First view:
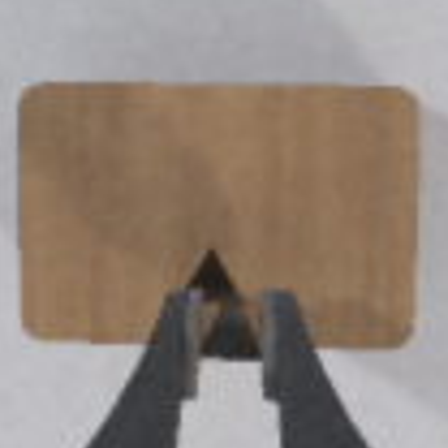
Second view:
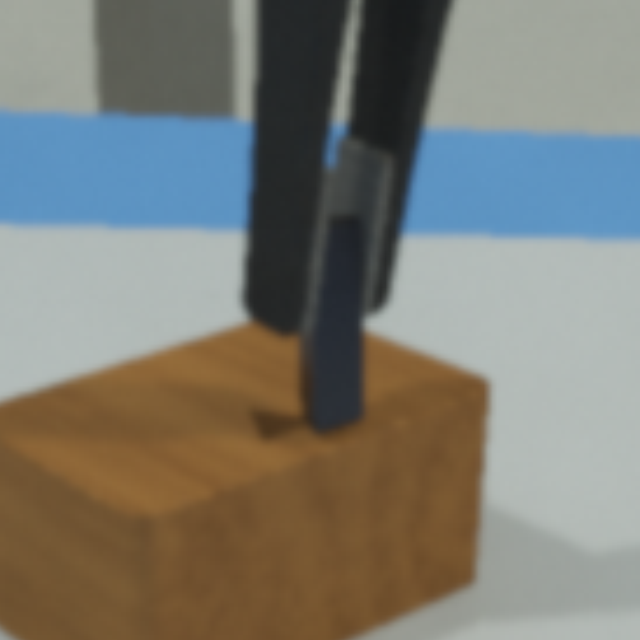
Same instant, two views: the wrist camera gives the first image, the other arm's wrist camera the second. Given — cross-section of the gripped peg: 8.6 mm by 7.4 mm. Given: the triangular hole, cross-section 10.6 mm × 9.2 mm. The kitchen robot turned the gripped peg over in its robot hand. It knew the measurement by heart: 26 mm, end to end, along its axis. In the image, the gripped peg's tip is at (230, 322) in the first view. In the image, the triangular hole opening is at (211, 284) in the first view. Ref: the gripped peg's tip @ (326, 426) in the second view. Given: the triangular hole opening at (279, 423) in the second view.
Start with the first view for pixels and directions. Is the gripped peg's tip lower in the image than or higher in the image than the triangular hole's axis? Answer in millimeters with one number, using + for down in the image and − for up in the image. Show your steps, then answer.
Tip at (230, 322), triangular hole at (211, 284)
Gap along the axis ≈ 0.6 mm
Pushed straight in, it lands at (231, 321)
Its miss has a component of 36.7 px down in the image
Scale that way ≈ 6.45 px/mm
Offset = 36.7 / 6.45 = 5.7 mm
Answer: 5.7
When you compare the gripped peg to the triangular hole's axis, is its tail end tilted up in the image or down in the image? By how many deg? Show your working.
Tip at (230, 322)
20 mm back along its center line: (230, 336)
If it were straight, that would be at (221, 354)
The difference has a component of 17.7 px up in the image
At about 7.32 px/mm, that's 17.7 / 7.32 = 2.4 mm
Its tail end leans asin(2.4 / 20) = 7° that way, so its tip points down in the image
Answer: up, 7 degrees
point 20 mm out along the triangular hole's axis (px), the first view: (199, 311)
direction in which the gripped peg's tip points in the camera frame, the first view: [-0.01, 0.03, 1.00]
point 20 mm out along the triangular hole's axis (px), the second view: (280, 271)
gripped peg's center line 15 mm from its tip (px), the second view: (324, 308)
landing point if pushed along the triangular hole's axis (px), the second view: (326, 430)
